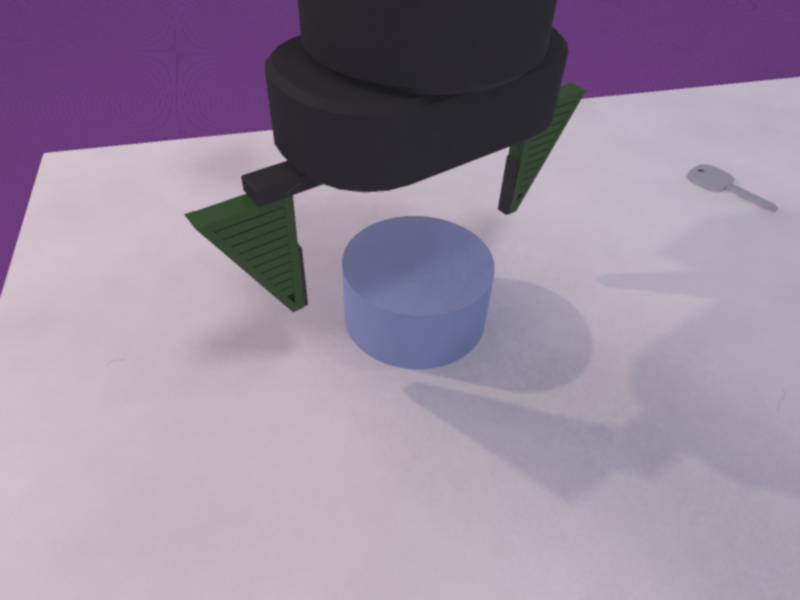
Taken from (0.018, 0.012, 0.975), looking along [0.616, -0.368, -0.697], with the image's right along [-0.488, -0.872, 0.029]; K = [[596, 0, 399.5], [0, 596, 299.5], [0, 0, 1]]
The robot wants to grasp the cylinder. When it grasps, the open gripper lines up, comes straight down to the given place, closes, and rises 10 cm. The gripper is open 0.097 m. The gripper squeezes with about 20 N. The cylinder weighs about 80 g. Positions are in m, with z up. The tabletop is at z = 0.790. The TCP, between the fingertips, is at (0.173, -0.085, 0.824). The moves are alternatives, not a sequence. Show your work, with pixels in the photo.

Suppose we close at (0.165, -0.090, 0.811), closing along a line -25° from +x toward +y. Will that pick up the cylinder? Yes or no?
Open fingertips: (420, 214) and (447, 379)
Their height above the table: 0.021 m
Way in: clear.
The fingers overlap it by 0.009 m from their tips.
Width at the pads: 0.059 m
Once gripped, the pads press on it about 10° from head-on.
Weight: about 80 g
Center of mass: (416, 289), 0.006 m horizontally from the middle of where it's gripped
The pads can hold that.
Answer: Yes

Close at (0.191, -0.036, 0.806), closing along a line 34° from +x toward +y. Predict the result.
Open fingertips: (190, 260) and (389, 340)
Their height above the table: 0.016 m
Way in: a finger hits the cylinder at (392, 312).
Answer: A finger hits the cylinder on the way in.

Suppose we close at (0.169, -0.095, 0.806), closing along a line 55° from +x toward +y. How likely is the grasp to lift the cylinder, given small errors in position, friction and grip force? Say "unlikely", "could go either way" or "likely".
Open fingertips: (320, 275) and (550, 295)
Their height above the table: 0.016 m
Way in: clear.
The fingers overlap it by 0.015 m from their tips.
Width at the pads: 0.060 m
Once gripped, the pads press on it head-on.
Weight: about 80 g
Center of mass: (416, 289), 0.003 m horizontally from the middle of where it's gripped
The pads can hold that.
Answer: likely

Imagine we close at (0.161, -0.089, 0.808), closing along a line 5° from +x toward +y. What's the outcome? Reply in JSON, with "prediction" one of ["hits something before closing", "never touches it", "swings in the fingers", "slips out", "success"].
Open fingertips: (370, 234) and (515, 375)
Their height above the table: 0.018 m
Way in: clear.
The fingers overlap it by 0.012 m from their tips.
Width at the pads: 0.060 m
Once gripped, the pads press on it head-on.
Weight: about 80 g
Center of mass: (416, 289), 0.002 m horizontally from the middle of where it's gripped
The pads can hold that.
Answer: {"prediction": "success"}

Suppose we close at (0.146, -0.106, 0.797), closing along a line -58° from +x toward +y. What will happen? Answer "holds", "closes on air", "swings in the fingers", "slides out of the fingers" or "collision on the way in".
Open fingertips: (431, 410) and (526, 261)
Their height above the table: 0.007 m
Way in: clear.
The fingers overlap it by 0.024 m from their tips.
They meet a corner or a slope.
That's too steep for friction to hold.
Answer: slides out of the fingers
